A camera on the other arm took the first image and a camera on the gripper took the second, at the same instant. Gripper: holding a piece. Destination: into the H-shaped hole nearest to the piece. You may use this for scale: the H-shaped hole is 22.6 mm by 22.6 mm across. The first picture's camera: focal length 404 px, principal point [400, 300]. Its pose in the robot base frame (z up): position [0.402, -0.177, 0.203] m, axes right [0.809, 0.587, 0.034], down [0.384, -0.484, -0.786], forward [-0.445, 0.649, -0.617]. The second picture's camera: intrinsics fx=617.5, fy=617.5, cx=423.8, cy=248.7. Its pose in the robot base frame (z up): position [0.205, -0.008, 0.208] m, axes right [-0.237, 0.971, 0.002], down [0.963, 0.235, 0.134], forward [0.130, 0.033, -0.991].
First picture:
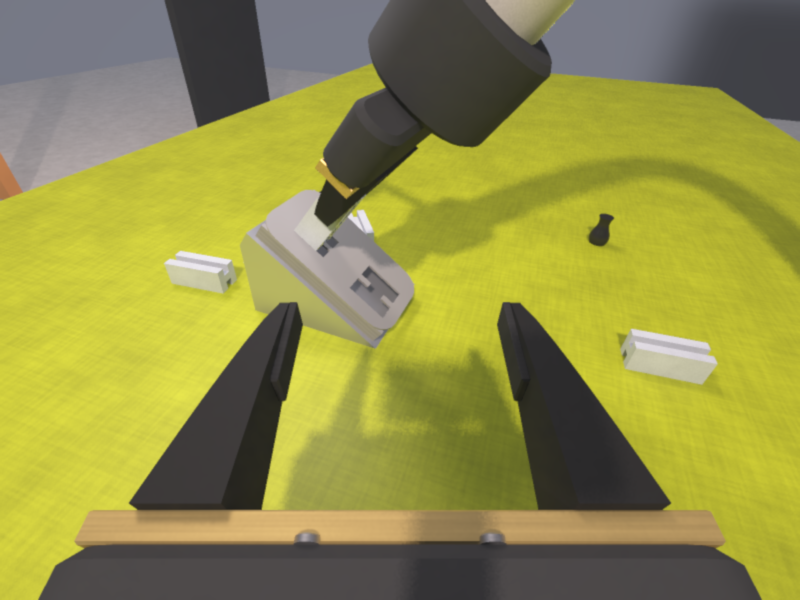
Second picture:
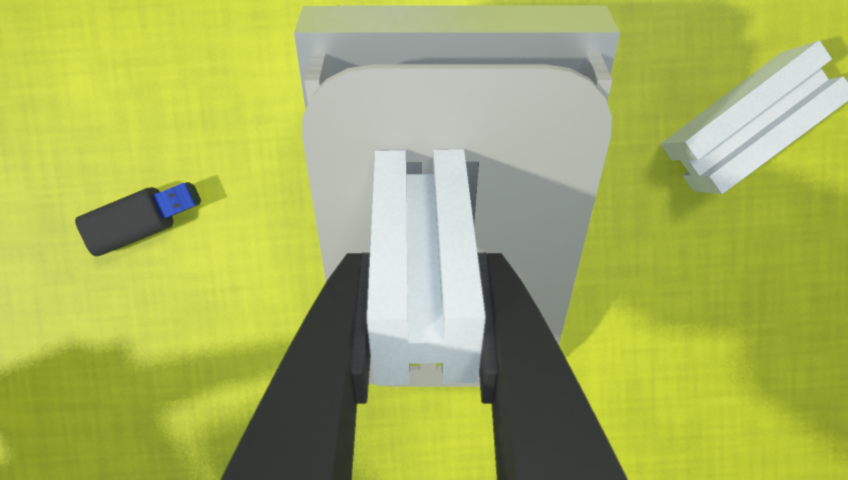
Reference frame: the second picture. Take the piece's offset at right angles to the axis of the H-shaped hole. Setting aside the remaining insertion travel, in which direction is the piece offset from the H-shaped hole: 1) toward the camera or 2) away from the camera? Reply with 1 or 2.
1
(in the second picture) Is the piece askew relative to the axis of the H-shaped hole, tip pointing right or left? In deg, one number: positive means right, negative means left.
-2
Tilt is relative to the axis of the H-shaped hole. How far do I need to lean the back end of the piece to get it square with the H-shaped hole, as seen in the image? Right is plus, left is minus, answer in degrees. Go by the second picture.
-2°
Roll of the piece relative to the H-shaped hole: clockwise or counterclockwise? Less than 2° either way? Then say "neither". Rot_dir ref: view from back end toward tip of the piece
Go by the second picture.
neither
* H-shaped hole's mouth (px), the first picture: [319, 238]
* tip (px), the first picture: [312, 234]
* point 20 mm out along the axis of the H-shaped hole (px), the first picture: [332, 221]
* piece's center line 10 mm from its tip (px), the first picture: [319, 225]
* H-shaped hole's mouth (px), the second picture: [429, 200]
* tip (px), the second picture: [419, 184]
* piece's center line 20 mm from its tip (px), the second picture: [422, 244]
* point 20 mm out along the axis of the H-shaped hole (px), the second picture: [430, 258]
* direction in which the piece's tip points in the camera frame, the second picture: [-0.03, -0.70, 0.71]
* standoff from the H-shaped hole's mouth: 0.5 mm
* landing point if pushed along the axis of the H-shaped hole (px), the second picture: [419, 183]
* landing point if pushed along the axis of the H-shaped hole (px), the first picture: [312, 235]
